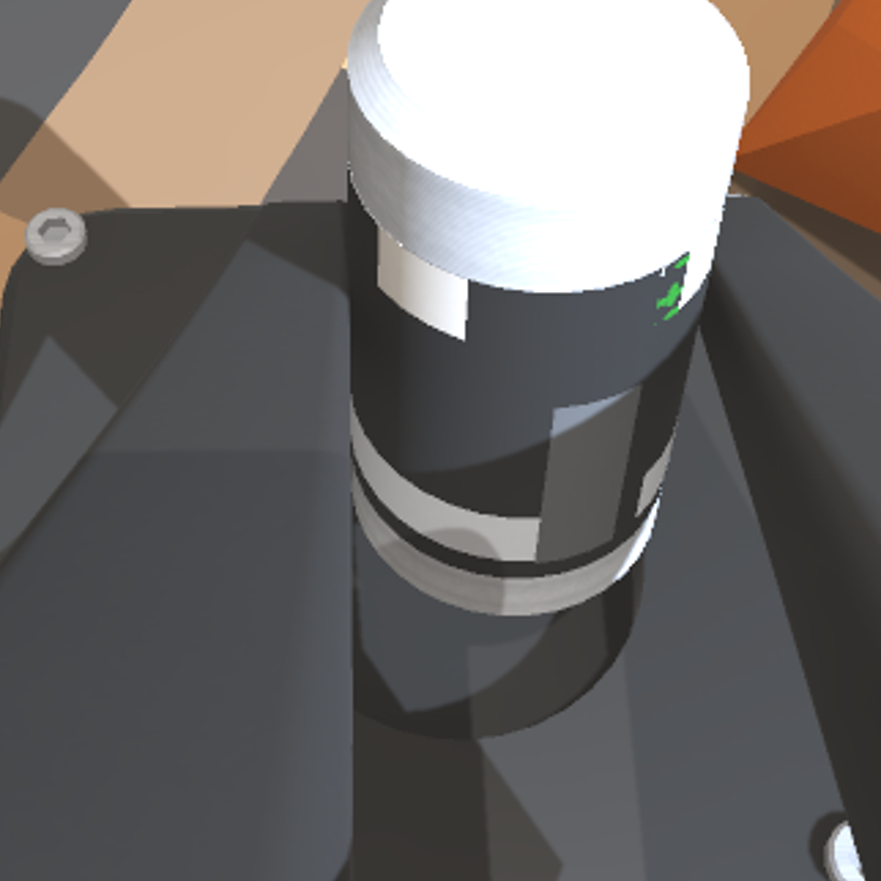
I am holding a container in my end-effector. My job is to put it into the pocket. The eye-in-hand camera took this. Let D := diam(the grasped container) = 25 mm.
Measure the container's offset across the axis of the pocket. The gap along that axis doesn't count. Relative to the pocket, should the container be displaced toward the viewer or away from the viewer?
Away from the viewer
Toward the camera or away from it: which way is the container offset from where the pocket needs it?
Toward
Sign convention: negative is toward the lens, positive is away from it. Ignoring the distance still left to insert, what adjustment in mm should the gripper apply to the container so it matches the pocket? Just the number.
2.2
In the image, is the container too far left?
No
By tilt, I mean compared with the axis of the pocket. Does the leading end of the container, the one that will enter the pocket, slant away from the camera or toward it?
toward
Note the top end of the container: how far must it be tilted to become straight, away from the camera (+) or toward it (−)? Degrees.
-8°
